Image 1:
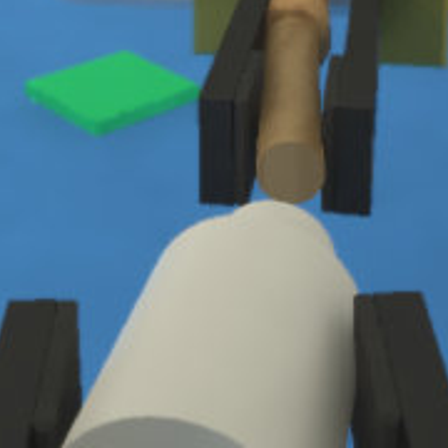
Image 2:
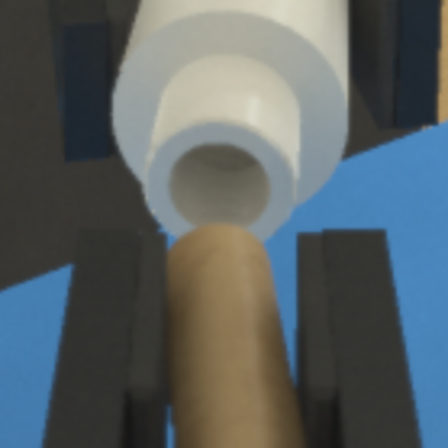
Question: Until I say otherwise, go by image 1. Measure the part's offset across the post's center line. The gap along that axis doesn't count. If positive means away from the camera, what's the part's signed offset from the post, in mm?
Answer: +1.9 mm

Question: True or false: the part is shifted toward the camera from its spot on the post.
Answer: False

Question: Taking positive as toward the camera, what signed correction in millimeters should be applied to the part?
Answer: +1.9 mm

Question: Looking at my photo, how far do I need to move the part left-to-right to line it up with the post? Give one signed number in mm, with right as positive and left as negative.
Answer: +1.4 mm

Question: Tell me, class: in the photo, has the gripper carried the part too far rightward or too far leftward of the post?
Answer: It has carried it too far leftward.

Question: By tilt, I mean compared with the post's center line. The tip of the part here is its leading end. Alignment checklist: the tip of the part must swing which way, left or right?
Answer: left

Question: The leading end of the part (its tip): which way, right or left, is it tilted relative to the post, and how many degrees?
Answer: Right, 10.2°

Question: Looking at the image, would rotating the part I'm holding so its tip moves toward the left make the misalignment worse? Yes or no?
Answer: No
